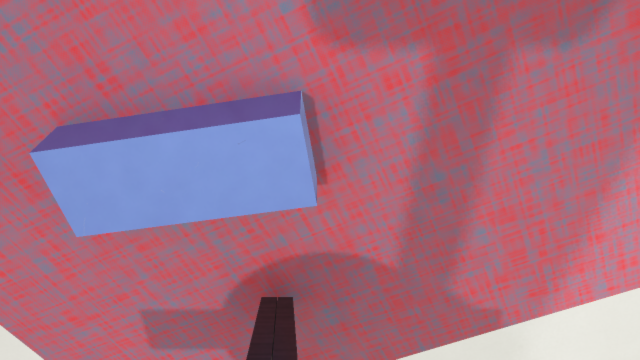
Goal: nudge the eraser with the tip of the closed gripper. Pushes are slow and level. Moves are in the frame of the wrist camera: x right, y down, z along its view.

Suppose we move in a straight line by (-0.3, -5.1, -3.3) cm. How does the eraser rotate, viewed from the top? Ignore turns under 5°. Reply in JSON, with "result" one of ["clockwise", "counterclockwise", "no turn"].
{"result": "counterclockwise"}
